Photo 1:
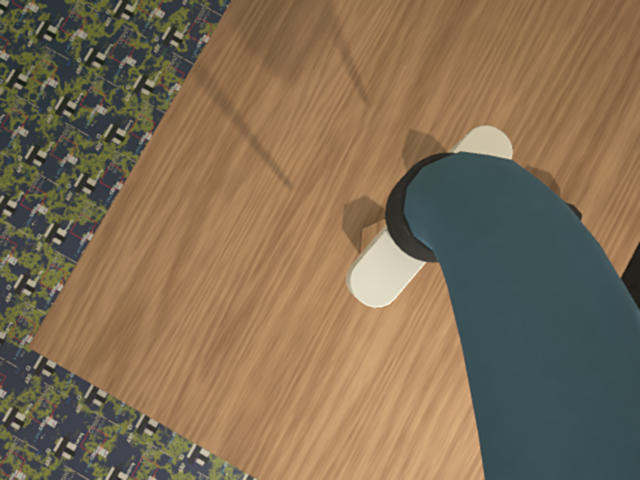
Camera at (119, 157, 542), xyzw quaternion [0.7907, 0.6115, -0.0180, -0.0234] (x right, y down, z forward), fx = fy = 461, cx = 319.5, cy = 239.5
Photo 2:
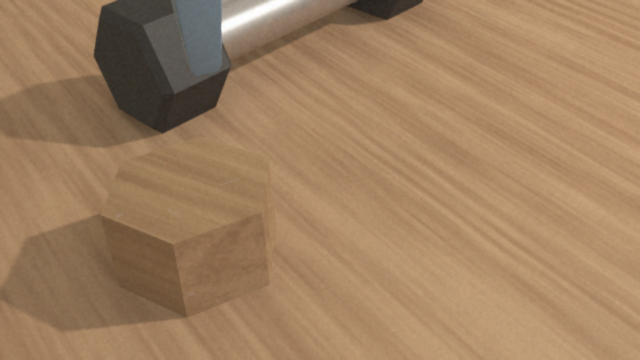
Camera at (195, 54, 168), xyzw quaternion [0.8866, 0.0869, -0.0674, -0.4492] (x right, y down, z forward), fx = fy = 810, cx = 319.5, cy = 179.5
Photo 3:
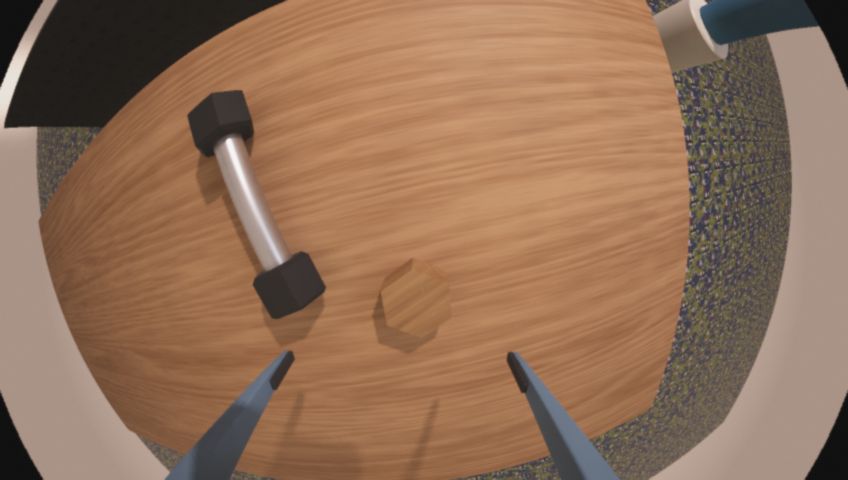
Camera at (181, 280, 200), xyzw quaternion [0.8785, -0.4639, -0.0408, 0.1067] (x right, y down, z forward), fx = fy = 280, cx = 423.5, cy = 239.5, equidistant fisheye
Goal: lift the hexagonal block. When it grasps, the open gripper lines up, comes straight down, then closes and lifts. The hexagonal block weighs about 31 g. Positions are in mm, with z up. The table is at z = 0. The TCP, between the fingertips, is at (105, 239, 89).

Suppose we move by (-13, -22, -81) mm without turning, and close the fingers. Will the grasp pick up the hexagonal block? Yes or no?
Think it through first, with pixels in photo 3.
Open fingertips: (350, 320) and (487, 318)
Their height above the table: 8 mm
Way in: clear.
The fingers overlap it by 20 mm from their tips.
They only catch its edge, so the first finger pushes it aside.
Answer: No

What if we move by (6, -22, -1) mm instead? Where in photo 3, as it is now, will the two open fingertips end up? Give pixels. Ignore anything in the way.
(335, 368) and (541, 361)

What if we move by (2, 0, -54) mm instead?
(324, 307) and (485, 306)

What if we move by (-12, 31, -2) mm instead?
(242, 334) and (442, 345)

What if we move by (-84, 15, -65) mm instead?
(274, 361) and (398, 370)

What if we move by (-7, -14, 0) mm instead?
(311, 376) and (515, 374)

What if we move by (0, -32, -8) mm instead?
(350, 376) and (541, 368)

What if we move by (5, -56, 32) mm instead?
(386, 445) and (599, 416)

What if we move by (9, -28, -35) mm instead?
(359, 336) and (530, 330)
